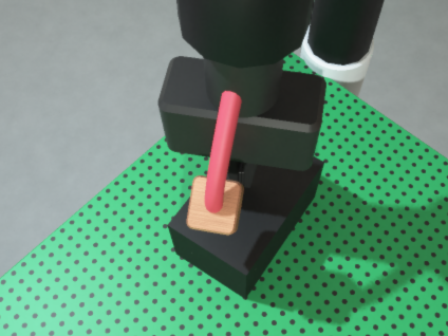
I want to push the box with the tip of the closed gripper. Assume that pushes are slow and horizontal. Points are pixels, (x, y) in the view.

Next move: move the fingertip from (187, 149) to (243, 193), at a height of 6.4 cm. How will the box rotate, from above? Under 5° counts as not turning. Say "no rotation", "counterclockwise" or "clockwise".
no rotation

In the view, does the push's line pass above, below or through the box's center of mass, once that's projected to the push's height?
Through it
